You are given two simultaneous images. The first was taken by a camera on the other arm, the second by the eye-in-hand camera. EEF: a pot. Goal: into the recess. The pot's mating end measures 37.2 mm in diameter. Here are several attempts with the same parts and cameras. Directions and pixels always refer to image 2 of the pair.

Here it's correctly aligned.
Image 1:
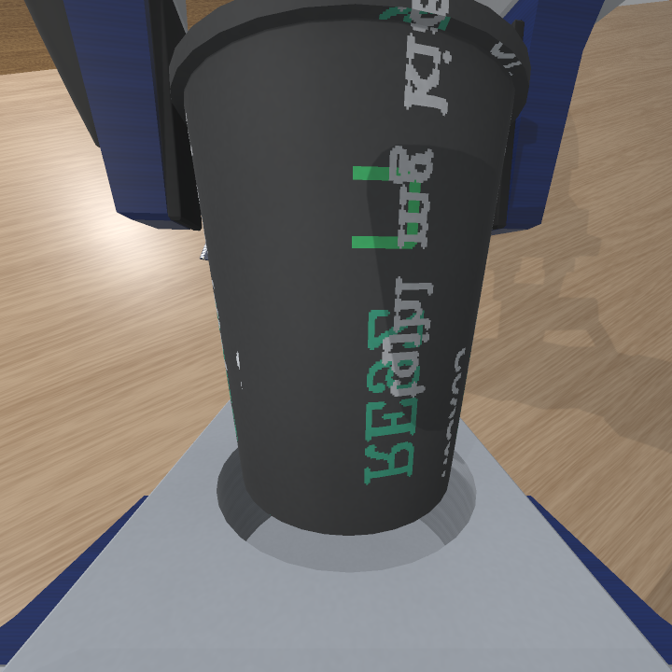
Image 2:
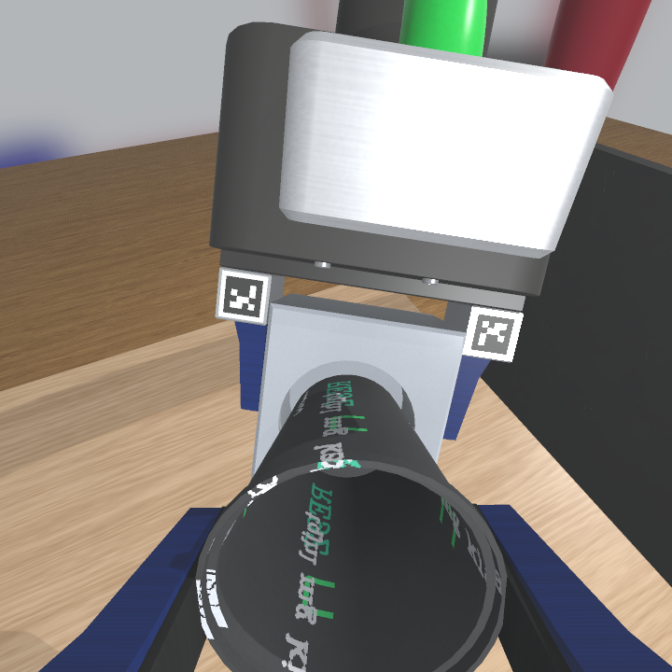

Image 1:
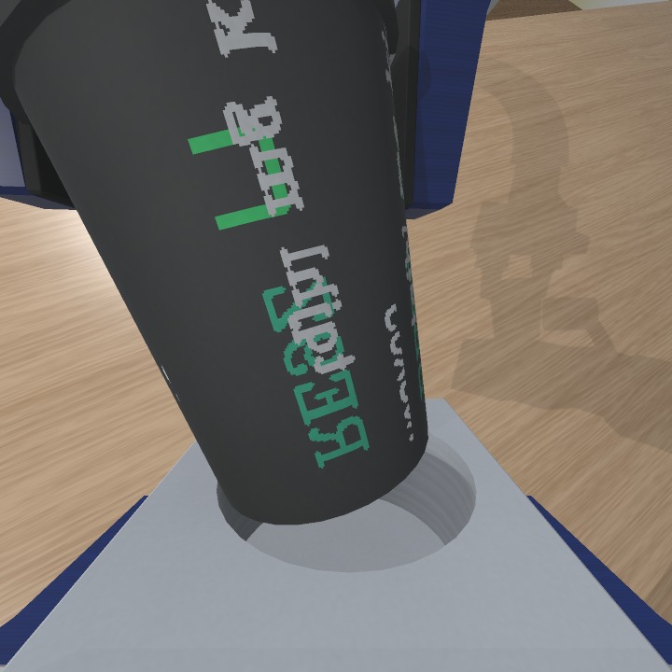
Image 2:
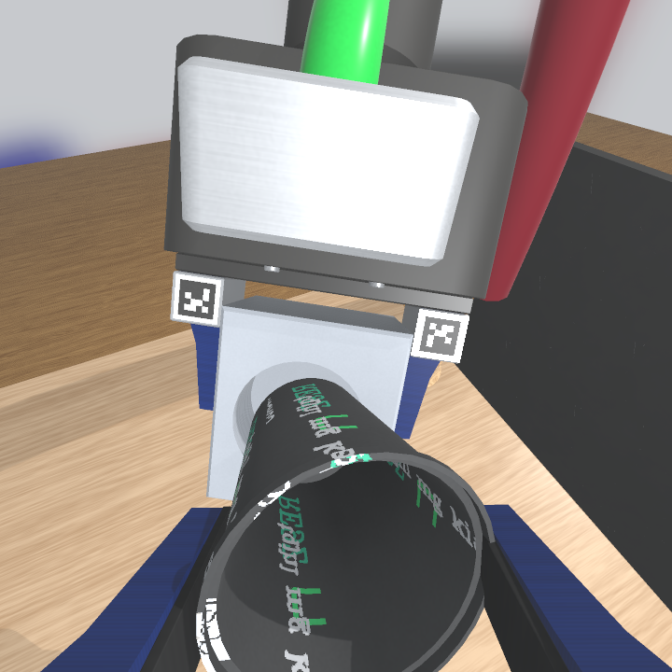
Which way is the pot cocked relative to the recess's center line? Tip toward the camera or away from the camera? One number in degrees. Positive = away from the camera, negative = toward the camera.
5
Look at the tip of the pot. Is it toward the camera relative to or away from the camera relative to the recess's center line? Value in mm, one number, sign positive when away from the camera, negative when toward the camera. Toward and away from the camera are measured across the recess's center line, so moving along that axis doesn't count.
-1.1
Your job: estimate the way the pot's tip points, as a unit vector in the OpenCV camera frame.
[-0.23, -0.17, 0.96]

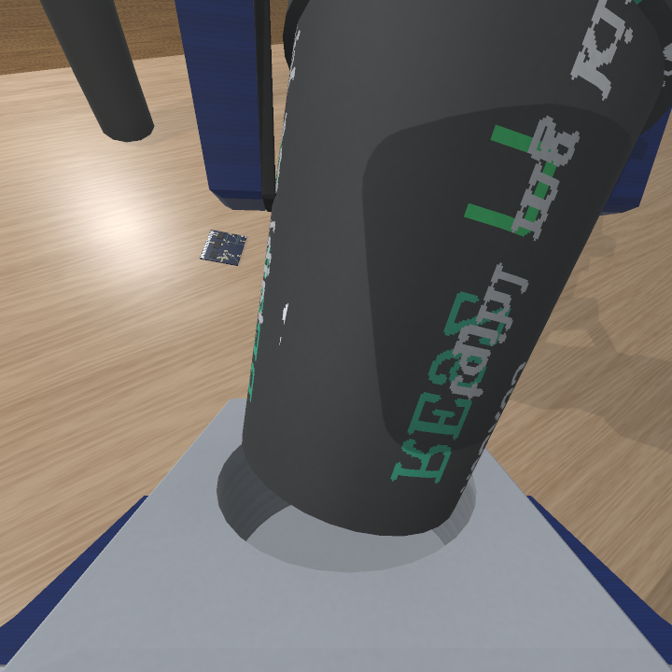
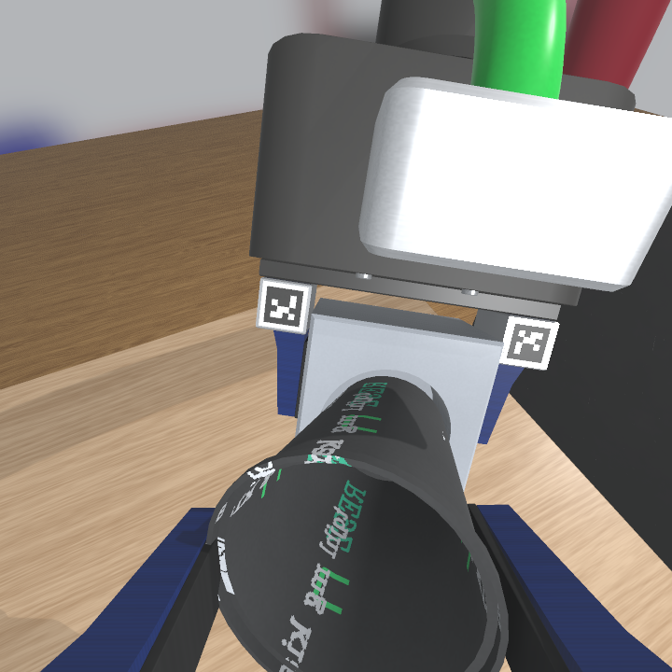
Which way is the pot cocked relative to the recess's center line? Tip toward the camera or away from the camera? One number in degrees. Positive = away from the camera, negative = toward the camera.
6
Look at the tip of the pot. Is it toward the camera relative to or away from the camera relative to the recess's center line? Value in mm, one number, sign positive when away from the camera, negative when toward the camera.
-3.5
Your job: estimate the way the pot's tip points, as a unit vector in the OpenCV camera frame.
[0.27, -0.18, 0.95]
